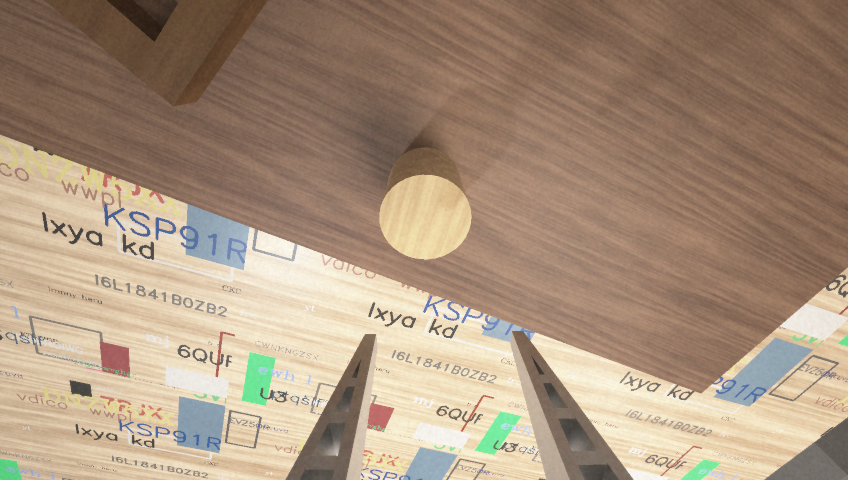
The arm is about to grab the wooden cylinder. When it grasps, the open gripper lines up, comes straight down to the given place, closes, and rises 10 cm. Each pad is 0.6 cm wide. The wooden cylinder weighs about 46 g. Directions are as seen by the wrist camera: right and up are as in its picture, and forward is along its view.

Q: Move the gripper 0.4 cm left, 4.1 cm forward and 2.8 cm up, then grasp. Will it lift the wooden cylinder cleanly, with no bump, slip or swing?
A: No

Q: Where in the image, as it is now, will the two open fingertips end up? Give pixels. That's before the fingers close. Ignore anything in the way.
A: [379, 256] and [480, 254]

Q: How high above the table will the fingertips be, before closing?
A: 5.7 cm
